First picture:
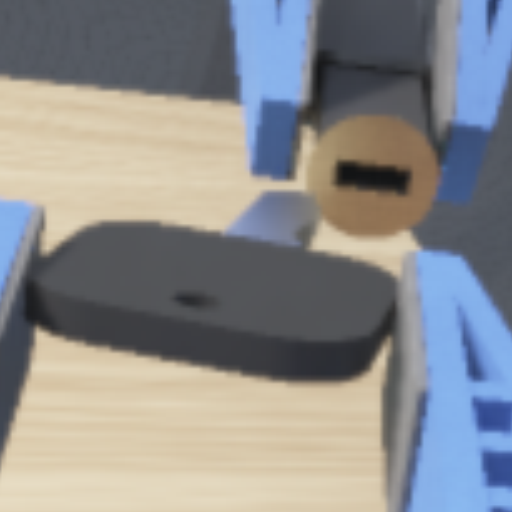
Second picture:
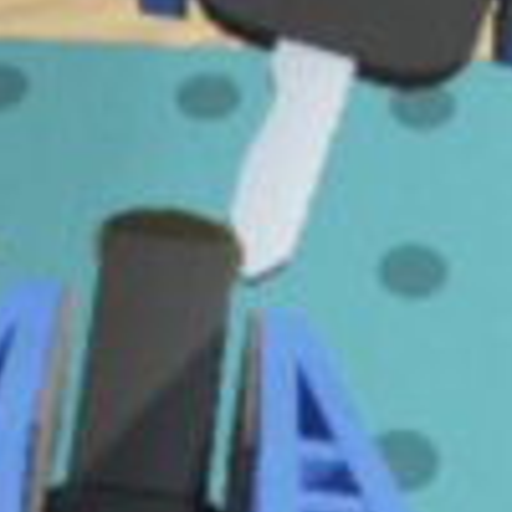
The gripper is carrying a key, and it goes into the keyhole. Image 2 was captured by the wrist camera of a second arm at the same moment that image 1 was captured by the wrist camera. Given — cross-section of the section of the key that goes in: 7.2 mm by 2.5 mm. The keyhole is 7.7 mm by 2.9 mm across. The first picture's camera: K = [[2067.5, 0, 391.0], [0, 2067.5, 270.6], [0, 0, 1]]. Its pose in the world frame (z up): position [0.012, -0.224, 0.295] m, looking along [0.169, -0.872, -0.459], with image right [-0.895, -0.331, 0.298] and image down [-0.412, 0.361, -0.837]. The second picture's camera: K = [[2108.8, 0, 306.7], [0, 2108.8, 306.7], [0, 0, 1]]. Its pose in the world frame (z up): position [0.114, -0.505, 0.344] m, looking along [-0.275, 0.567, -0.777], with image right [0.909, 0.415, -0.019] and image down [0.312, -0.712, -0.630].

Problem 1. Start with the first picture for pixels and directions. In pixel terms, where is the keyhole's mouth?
(372, 177)

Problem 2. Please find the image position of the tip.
(304, 204)

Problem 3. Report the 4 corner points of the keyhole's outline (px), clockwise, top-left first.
(336, 158), (412, 168), (408, 196), (332, 186)

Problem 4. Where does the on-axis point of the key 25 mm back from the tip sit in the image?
(252, 260)

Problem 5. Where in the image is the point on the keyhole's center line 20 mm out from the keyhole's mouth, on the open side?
(376, 254)

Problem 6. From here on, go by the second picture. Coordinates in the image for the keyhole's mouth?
(169, 251)

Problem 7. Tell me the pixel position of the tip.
(239, 278)

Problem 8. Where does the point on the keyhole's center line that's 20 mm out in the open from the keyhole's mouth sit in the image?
(193, 69)

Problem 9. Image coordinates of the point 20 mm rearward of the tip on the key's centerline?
(304, 90)

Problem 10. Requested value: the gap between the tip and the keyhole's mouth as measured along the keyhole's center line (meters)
0.0005 m

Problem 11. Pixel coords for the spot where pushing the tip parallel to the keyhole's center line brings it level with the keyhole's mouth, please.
(238, 284)

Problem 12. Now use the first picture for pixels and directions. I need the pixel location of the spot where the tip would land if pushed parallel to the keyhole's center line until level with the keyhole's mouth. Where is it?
(304, 202)

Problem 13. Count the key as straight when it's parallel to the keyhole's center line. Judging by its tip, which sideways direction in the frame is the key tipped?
Right

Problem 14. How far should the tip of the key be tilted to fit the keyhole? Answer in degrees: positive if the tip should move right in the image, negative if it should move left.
-10°

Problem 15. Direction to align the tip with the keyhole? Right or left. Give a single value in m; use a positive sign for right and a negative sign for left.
0.0068

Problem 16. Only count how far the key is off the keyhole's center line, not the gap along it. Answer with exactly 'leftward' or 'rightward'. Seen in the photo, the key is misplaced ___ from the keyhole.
leftward

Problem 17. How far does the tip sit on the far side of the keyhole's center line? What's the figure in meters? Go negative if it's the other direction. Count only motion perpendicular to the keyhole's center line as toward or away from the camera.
0.0026

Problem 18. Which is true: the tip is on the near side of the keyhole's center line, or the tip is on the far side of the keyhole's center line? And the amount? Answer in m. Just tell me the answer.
Far side, 0.0026 m

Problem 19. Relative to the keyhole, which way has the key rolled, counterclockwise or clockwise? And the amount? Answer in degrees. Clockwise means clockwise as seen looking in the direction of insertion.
0°

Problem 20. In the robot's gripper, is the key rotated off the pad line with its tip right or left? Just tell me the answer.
Right

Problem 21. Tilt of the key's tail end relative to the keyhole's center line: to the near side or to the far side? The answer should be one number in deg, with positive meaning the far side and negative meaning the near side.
-10

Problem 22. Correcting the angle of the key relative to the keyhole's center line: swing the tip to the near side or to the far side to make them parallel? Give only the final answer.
Near side
